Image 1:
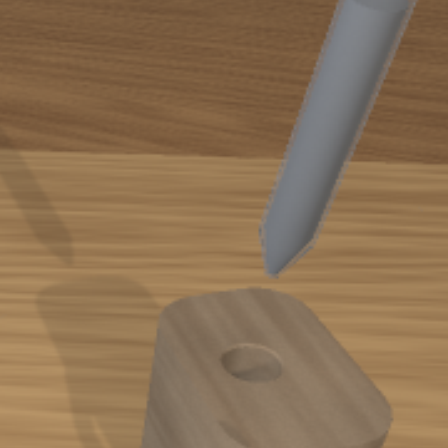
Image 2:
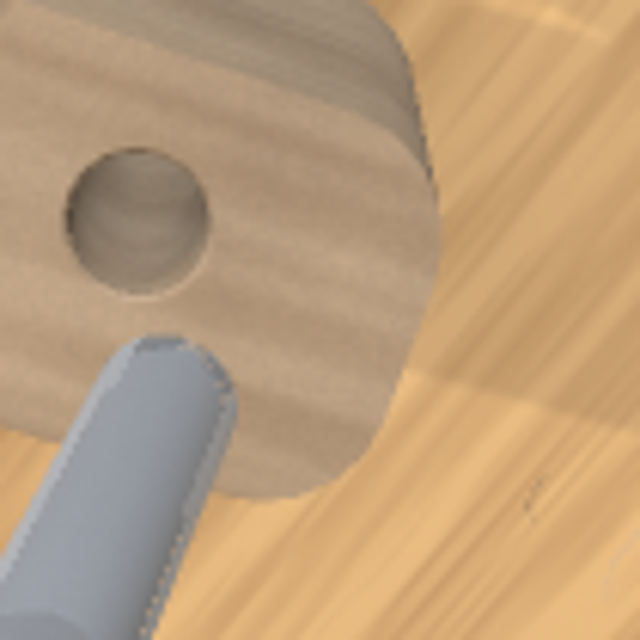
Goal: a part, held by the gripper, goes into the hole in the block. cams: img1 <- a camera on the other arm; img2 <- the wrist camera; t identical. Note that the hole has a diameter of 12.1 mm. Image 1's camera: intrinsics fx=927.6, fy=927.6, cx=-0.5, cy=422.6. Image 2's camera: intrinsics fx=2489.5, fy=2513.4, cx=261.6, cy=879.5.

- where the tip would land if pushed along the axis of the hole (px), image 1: (256, 342)

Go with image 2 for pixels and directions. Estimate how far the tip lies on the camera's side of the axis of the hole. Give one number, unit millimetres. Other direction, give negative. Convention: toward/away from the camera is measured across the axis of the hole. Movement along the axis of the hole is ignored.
-4.7

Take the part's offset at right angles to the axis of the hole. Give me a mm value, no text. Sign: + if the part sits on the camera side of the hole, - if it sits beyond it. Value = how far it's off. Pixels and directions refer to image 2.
-4.7
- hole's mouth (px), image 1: (252, 362)
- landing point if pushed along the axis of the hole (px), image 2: (192, 288)
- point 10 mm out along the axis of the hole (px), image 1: (261, 323)
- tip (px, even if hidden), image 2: (187, 358)
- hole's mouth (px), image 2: (138, 226)
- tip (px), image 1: (271, 274)

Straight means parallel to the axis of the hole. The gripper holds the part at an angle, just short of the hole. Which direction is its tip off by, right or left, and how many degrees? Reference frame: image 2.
Right, 7.8 degrees
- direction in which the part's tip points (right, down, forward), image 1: [-0.08, 0.65, 0.75]
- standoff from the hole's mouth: 17.3 mm

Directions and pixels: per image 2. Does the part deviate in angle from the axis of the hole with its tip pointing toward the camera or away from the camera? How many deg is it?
toward, 1.5°
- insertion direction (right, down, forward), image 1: [0.00, 0.74, 0.68]
